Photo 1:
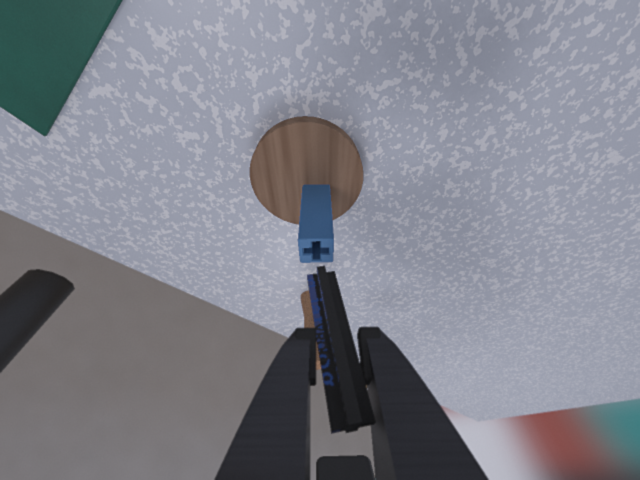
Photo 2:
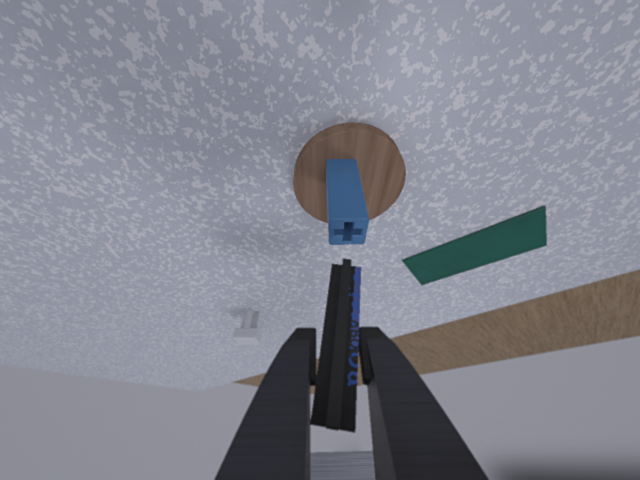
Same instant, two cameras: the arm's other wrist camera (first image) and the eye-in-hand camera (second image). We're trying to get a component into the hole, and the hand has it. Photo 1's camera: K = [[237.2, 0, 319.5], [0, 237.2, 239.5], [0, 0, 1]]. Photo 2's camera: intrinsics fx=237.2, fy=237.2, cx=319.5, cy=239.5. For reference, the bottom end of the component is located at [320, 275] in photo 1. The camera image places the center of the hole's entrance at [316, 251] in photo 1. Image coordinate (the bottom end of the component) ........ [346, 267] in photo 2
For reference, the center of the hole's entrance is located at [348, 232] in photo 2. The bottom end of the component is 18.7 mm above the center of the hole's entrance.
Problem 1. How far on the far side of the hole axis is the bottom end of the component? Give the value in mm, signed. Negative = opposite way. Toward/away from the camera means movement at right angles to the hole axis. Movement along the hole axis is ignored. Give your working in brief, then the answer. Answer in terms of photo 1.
Photo 1: tip at [320, 275], hole at [316, 251]
Photo 2: tip at [346, 267], hole at [348, 232]
Let g be the gap along the axis, d the offset away from photo 1's camera, and s the offset to the right in photo 1
s ≈ 2.3 mm
In photo 1 it looks 11.2 mm out along the axis: 0.72 g + 0.7 d - 0.01 s = 11.2
In photo 2 it looks 15.5 mm out along the axis: 0.73 g - 0.67 d - 0.12 s = 15.5
Solving: g = 18.7 mm, d = -3.2 mm
=> -3.2
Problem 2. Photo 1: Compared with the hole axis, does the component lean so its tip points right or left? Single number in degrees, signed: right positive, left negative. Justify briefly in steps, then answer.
Tip at [320, 275]
50 mm back along its center line: [346, 397]
If it were straight, that would be at [322, 400]
The difference has a component of 24.1 px right
At about 3.15 px/mm, that's 24.1 / 3.15 = 7.7 mm
Its back end leans asin(7.7 / 50) = 9° that way, so its tip points left
=> -9
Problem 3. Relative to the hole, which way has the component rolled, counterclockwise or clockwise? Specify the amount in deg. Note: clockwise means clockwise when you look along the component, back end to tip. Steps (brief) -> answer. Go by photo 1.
Across its tip, its midline runs from [306, 277] to [334, 273]
Matched to the hole, that would run from [306, 277] to [334, 273]
So it's rolled about 0°
=> 0 deg
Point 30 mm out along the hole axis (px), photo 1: [316, 299]
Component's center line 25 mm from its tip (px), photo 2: [341, 320]
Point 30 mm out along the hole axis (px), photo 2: [354, 285]
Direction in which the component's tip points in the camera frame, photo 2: [0.14, -0.74, 0.65]
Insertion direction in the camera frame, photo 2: [-0.01, -0.75, 0.66]
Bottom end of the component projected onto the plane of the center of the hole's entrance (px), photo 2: [343, 237]
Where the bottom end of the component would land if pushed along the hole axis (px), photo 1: [320, 247]
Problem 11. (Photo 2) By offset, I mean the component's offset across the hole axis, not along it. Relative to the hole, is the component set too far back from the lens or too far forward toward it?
Too far back from the lens, 2.7 mm.
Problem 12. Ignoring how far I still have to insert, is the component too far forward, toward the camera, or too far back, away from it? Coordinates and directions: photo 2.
It's too far back.
